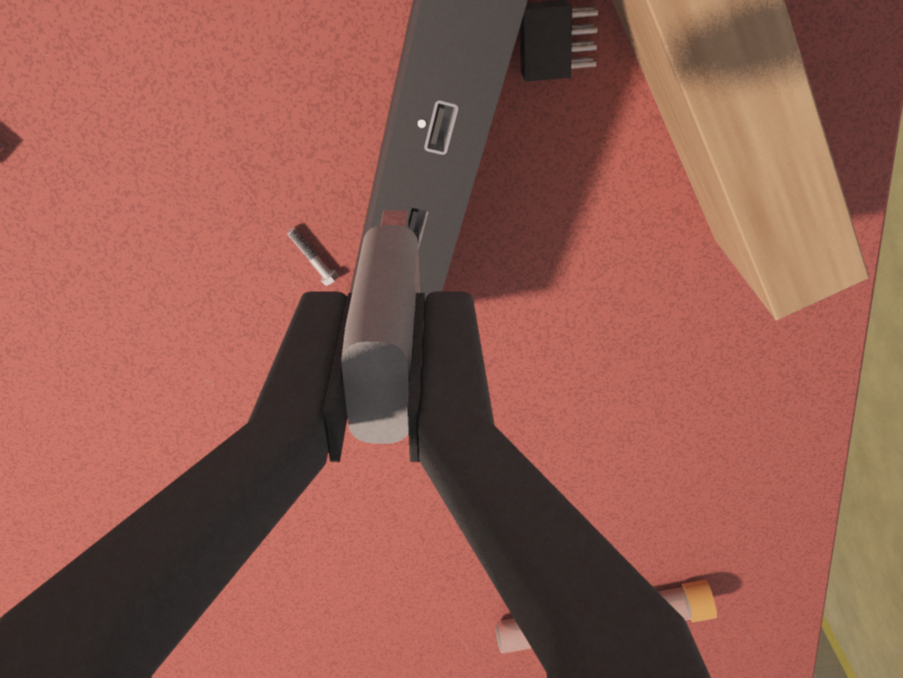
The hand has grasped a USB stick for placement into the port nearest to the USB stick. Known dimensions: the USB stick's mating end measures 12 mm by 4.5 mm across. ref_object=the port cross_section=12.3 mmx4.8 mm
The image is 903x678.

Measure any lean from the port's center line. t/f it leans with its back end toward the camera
false
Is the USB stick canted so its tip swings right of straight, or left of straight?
Right
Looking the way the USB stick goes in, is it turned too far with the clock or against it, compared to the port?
Against it
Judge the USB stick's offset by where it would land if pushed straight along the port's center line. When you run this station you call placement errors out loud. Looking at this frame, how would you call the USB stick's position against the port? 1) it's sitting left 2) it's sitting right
1
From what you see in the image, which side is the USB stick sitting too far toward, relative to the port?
The left
